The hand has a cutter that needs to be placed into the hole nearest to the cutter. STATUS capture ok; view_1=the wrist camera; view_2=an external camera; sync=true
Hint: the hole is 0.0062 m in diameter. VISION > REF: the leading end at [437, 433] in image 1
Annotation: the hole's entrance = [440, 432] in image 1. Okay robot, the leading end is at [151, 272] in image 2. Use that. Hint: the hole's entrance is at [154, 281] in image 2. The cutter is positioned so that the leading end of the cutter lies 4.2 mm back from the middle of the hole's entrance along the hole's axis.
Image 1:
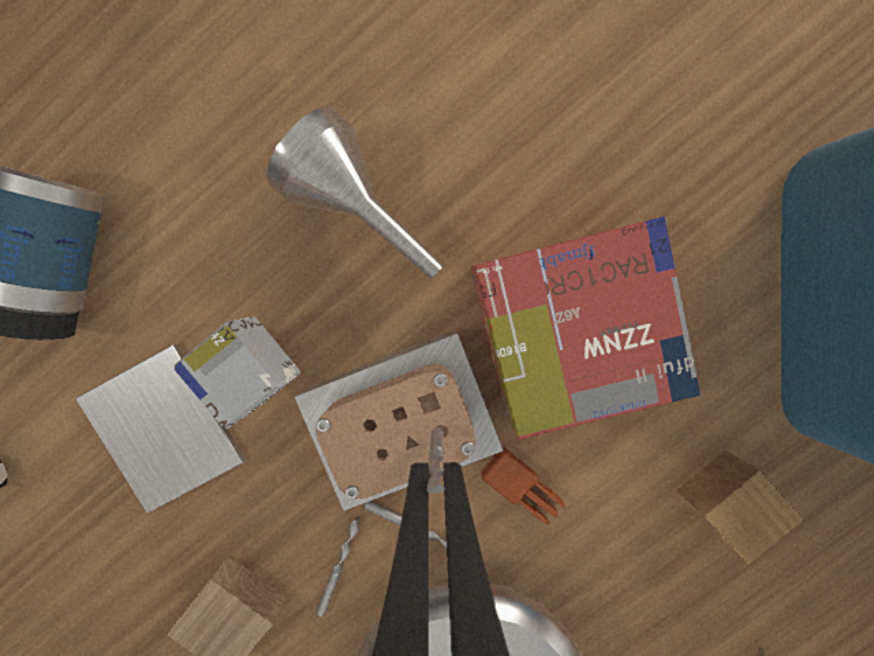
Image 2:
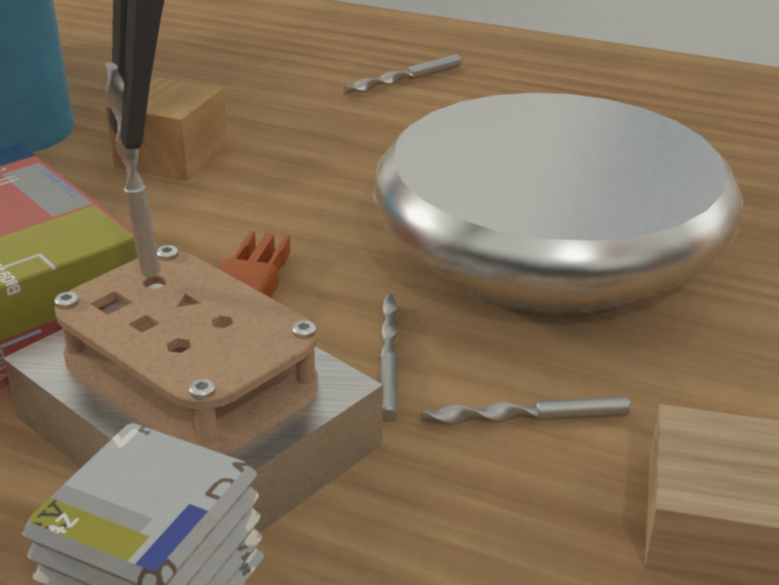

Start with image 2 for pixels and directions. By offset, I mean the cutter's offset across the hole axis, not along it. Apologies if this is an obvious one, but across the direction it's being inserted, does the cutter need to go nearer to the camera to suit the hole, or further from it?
further

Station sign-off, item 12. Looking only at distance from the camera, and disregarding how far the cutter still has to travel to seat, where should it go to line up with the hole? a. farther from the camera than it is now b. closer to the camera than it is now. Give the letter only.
a

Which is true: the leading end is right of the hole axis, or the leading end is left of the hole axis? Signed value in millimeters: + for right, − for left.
-0.6

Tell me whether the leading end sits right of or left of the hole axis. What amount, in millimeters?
left, 0.6 mm

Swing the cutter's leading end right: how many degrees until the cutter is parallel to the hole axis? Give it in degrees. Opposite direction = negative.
-2.6

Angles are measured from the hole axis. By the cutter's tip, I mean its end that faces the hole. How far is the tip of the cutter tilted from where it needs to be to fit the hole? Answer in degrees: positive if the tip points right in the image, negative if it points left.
+2.6°
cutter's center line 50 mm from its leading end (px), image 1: [436, 476]
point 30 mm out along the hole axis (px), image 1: [441, 458]
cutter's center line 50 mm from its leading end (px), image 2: [118, 104]
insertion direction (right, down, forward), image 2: [0.00, 0.84, 0.55]
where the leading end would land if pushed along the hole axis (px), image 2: [152, 285]
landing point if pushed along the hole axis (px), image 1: [437, 430]
